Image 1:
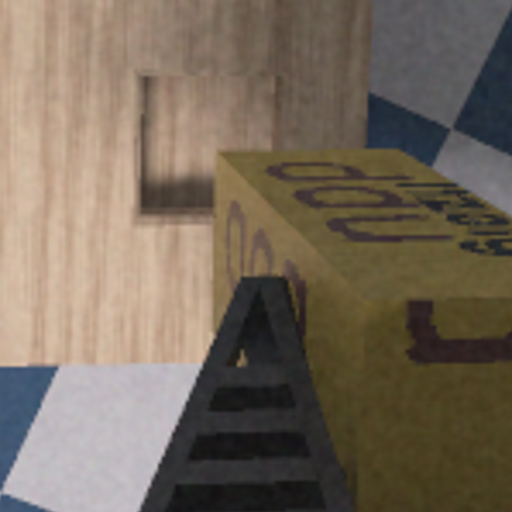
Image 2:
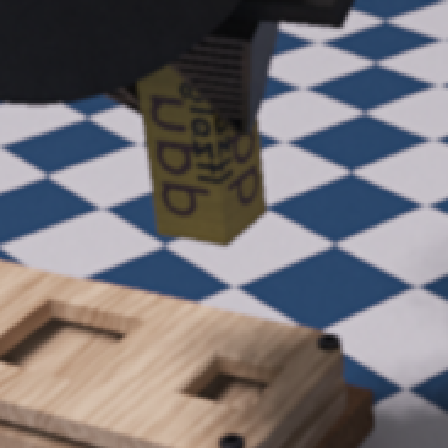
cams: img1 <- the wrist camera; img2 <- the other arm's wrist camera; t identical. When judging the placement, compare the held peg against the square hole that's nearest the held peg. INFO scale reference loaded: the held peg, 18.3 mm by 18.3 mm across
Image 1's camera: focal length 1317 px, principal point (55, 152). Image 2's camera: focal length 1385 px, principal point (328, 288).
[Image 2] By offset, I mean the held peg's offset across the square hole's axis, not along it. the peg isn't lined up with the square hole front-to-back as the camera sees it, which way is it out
forward, toward the camera
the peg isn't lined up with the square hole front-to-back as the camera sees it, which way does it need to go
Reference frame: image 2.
back, away from the camera
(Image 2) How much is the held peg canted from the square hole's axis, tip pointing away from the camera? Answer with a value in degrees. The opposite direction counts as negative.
0
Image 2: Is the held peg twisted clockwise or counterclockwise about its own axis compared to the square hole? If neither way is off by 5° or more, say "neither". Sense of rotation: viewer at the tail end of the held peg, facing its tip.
neither
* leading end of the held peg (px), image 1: (303, 239)
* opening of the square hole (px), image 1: (212, 148)
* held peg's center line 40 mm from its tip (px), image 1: (453, 389)
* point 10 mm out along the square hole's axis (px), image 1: (228, 164)
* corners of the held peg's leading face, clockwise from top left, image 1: (215, 151), (397, 148), (387, 325), (210, 329)
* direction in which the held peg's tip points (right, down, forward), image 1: [-0.08, -0.20, 0.98]
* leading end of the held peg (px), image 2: (213, 223)
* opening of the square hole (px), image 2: (230, 378)
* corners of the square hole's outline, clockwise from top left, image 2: (177, 390), (218, 352), (282, 367), (243, 407)
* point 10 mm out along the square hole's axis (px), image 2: (226, 343)
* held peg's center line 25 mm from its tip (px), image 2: (201, 121)
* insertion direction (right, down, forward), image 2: [0.06, 0.87, 0.48]
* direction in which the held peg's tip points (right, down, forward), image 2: [0.06, 0.87, 0.48]
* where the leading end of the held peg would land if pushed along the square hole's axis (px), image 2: (231, 381)
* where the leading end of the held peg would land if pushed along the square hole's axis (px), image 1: (217, 154)
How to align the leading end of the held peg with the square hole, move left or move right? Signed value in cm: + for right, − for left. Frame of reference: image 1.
-0.06
